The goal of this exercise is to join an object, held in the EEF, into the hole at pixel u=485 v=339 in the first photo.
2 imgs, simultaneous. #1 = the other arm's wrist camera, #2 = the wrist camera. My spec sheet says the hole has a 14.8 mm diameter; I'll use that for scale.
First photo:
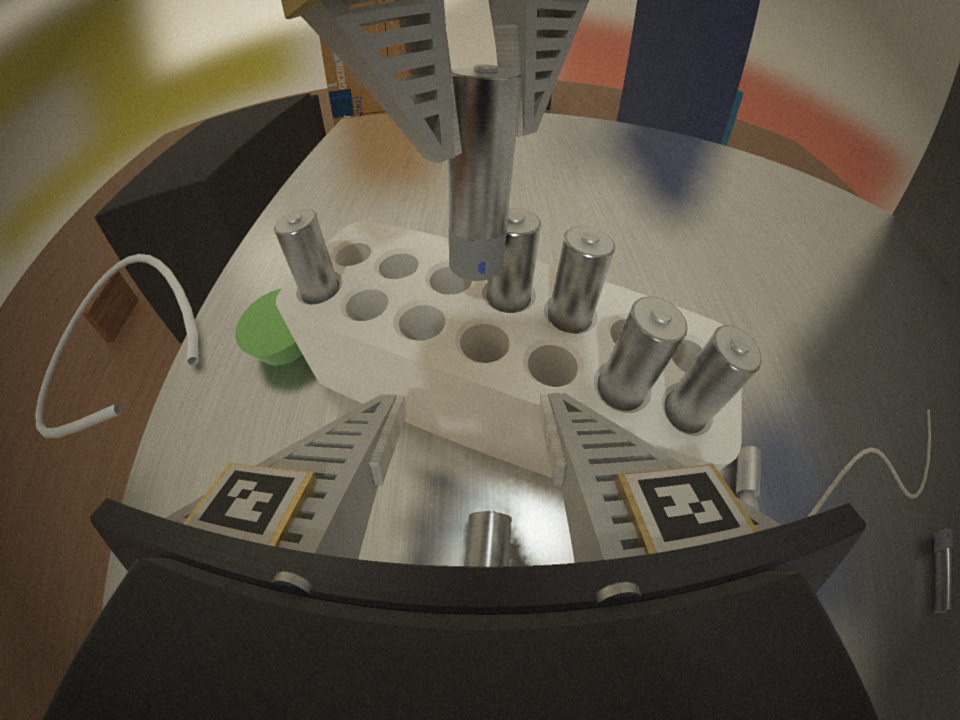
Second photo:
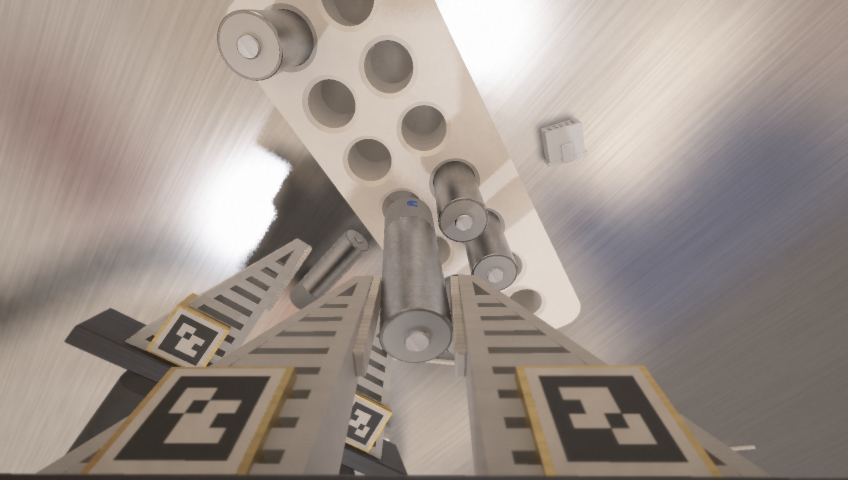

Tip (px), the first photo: x=476, y=264
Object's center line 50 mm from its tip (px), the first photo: x=485, y=71
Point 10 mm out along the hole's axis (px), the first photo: x=485, y=316
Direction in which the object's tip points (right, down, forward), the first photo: [-0.04, 0.61, 0.79]
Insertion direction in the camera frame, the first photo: [-0.01, 0.59, 0.81]
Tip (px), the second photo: x=408, y=218
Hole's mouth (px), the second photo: x=402, y=211
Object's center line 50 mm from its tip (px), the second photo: x=416, y=337
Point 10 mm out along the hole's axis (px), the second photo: x=401, y=224
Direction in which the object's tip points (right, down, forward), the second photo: [-0.06, -0.50, 0.86]
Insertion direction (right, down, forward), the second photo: [-0.02, -0.50, 0.86]
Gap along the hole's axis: 22 mm
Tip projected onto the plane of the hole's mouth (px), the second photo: x=409, y=190
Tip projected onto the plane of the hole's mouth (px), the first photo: x=475, y=319

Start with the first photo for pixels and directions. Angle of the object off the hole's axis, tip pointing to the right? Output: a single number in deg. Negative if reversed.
-2

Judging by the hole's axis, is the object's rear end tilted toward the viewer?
No

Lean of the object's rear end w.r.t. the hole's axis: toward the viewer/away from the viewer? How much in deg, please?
Away, 2°

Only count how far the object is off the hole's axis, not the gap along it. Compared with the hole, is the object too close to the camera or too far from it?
Too far

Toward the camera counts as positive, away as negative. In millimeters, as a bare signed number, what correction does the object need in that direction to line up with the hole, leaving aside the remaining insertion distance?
8
